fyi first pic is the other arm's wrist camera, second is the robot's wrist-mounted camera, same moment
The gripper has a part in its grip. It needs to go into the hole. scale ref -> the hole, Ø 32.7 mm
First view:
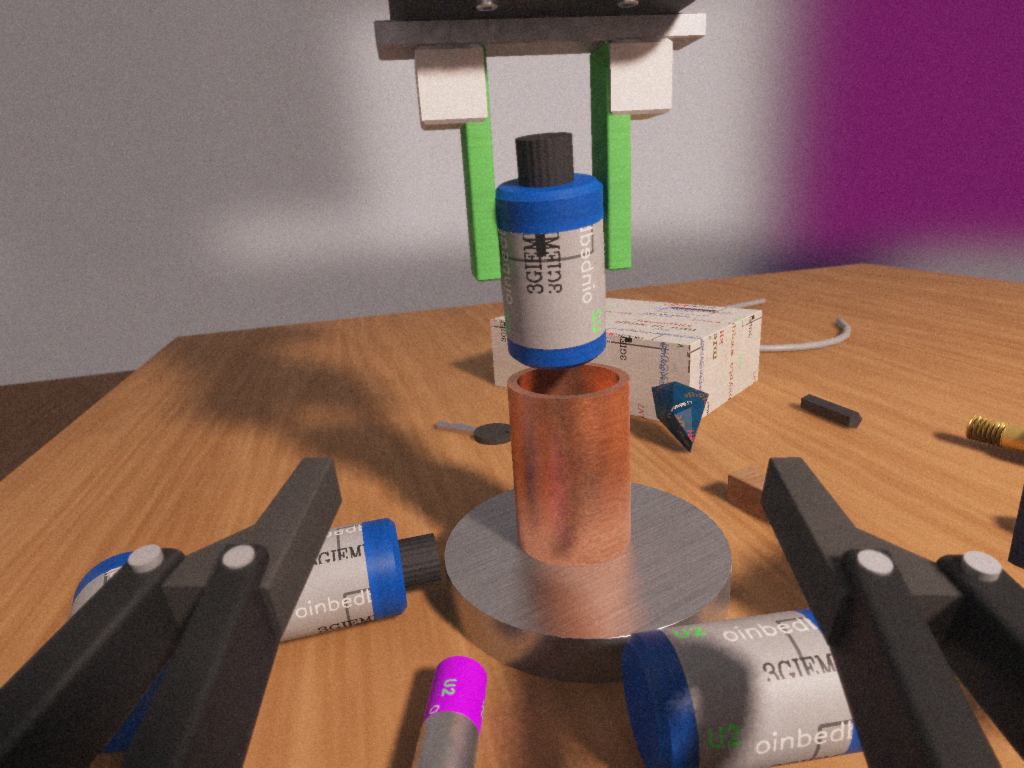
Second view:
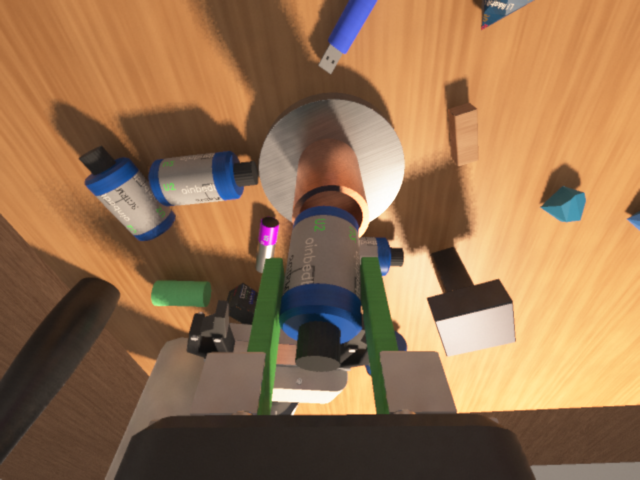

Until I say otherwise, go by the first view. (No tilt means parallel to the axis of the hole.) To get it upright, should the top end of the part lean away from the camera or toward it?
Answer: away
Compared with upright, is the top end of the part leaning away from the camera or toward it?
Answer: toward
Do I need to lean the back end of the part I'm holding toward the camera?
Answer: No.
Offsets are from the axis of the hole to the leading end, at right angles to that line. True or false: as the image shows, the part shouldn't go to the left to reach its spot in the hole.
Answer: True
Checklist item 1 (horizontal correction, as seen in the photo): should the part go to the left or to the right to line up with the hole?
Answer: Right
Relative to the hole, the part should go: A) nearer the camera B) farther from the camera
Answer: A
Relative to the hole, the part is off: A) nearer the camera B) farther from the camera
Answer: B
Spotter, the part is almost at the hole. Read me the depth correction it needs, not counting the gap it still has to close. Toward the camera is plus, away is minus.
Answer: +1.4 mm
